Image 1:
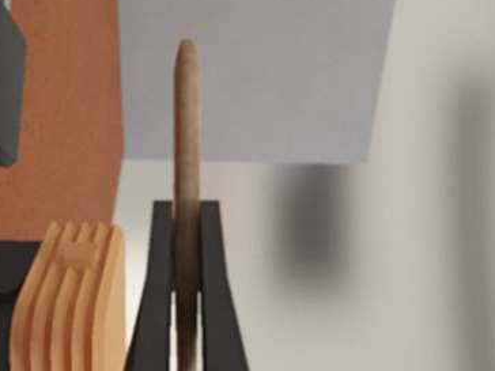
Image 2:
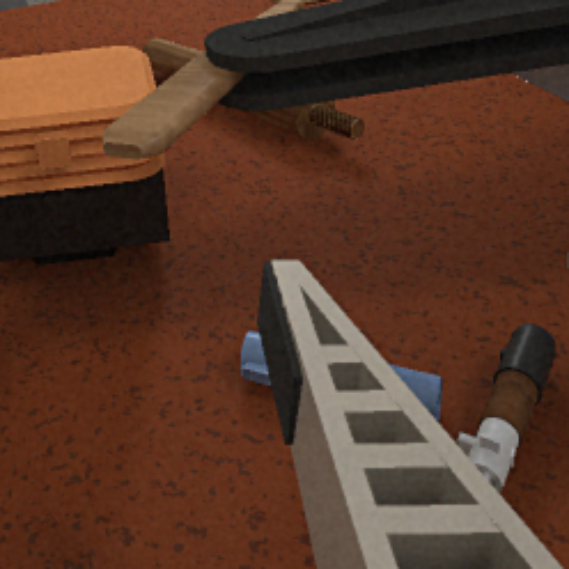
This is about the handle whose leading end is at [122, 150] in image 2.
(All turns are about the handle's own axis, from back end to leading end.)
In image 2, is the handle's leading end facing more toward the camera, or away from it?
Toward
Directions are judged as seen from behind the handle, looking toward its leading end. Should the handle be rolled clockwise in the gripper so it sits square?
No
